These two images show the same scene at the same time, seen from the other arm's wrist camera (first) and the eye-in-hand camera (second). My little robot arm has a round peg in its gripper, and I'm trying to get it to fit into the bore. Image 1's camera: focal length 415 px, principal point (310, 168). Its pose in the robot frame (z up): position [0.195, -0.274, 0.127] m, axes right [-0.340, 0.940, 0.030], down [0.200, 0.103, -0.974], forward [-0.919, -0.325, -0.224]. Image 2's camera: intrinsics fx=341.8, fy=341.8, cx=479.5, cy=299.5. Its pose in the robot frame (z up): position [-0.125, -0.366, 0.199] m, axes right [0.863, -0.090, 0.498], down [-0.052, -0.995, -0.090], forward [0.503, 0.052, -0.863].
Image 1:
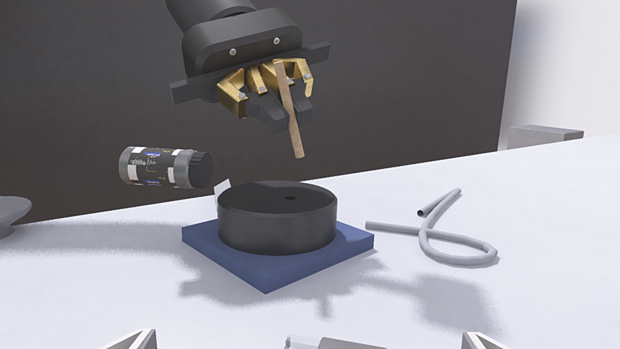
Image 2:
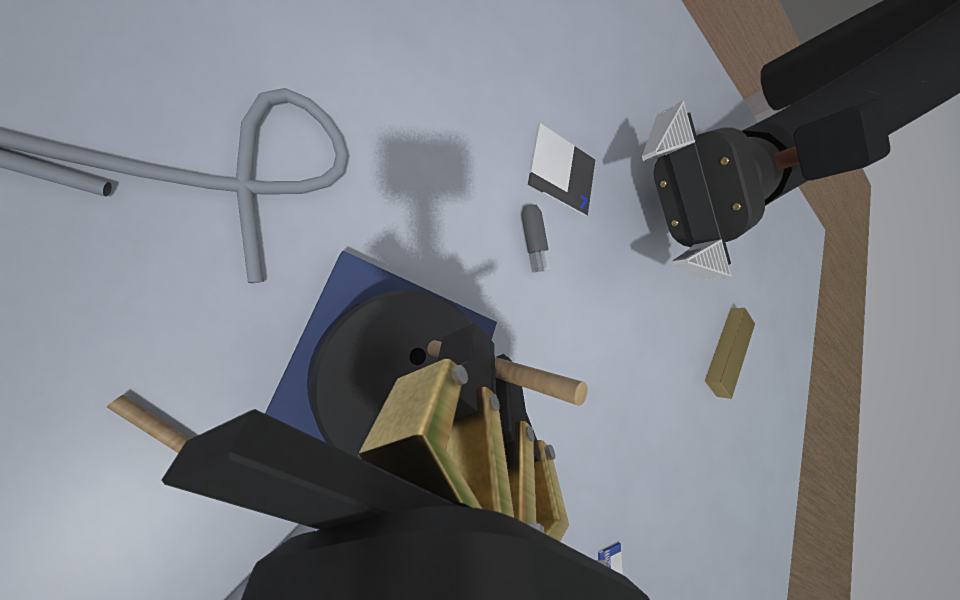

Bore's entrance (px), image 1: (290, 198)
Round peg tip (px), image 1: (300, 156)
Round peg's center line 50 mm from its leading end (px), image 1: (283, 86)
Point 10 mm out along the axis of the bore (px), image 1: (290, 184)
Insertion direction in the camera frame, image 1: [-0.03, 0.97, 0.22]
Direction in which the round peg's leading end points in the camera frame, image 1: [0.21, 0.91, 0.35]
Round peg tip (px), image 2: (434, 348)
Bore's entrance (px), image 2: (417, 356)
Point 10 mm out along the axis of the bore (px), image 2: (425, 357)
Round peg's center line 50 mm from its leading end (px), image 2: (531, 378)
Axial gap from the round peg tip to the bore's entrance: 30.3 mm
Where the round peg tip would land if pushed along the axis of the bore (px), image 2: (409, 346)
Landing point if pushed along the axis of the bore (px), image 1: (299, 197)
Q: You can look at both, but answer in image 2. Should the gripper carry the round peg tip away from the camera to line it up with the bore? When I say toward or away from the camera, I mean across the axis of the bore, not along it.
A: Yes
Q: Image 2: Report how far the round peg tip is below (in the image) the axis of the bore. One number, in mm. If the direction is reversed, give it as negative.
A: -4.4
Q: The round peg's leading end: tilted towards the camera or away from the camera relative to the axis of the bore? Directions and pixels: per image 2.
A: Towards
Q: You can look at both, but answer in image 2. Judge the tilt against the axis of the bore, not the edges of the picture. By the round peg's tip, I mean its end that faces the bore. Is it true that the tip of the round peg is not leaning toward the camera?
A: No
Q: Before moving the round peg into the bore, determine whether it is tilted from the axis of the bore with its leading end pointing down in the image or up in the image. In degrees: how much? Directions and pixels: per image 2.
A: Up, 7°
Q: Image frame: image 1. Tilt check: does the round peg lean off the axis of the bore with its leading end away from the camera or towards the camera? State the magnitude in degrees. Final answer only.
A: Away, 8°
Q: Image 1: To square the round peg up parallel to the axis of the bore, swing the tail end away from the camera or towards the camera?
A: Away
